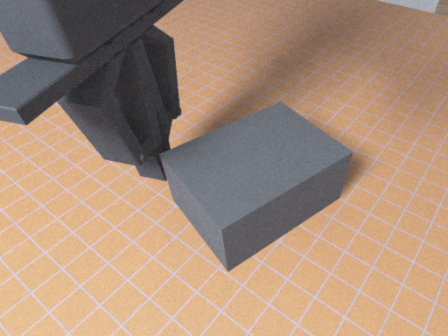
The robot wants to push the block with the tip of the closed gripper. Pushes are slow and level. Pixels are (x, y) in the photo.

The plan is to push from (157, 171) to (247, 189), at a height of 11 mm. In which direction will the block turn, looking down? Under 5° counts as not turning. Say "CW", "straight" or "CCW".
CCW
